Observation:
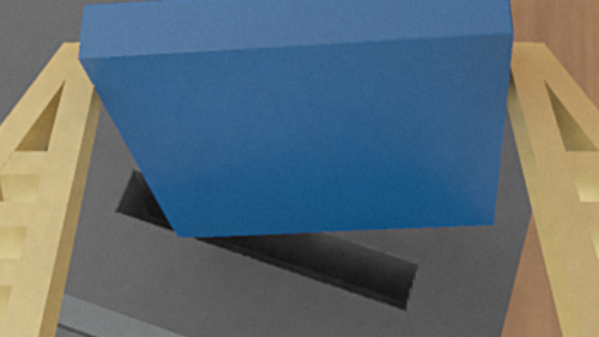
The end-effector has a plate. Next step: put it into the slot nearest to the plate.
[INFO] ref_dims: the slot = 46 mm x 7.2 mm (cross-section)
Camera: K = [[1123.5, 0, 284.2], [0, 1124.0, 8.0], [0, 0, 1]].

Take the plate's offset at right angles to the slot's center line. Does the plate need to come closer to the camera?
Yes.
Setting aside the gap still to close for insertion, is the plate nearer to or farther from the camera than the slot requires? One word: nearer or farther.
farther
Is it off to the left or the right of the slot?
right
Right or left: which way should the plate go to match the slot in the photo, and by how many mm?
Left, 10 mm
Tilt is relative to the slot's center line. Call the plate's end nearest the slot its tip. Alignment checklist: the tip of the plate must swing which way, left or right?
left
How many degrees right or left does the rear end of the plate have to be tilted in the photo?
7° right.
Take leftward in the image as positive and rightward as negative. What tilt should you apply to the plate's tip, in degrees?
7°
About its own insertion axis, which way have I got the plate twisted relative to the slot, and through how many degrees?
Counterclockwise, through 19 degrees.
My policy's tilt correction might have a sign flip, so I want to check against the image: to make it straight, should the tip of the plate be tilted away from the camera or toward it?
The tip should be tilted away from the camera.
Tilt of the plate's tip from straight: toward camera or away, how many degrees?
Toward, 2°
